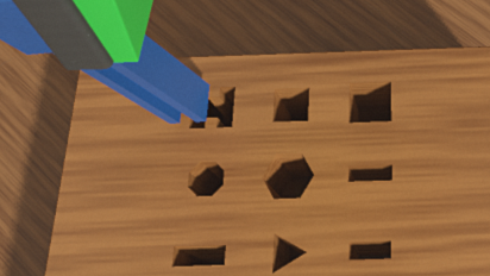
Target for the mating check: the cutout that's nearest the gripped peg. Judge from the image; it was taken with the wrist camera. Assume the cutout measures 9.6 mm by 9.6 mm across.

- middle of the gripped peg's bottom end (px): [189, 104]
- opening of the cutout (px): [212, 107]
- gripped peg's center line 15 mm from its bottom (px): [155, 80]
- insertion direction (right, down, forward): [0.02, 0.40, 0.92]
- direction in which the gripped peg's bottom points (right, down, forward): [0.18, 0.38, 0.91]
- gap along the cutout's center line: 2.6 mm
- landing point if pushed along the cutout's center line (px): [193, 108]
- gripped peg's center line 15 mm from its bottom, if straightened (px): [166, 79]
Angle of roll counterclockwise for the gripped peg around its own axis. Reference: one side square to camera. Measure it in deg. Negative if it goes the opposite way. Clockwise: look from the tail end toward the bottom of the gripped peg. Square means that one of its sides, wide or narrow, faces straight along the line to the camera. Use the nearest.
35
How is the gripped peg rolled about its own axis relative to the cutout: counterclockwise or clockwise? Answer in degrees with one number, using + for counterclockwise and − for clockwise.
-1
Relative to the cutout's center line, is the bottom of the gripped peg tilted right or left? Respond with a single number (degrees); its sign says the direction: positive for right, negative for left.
9
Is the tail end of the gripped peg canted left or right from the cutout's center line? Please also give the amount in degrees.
9 deg left
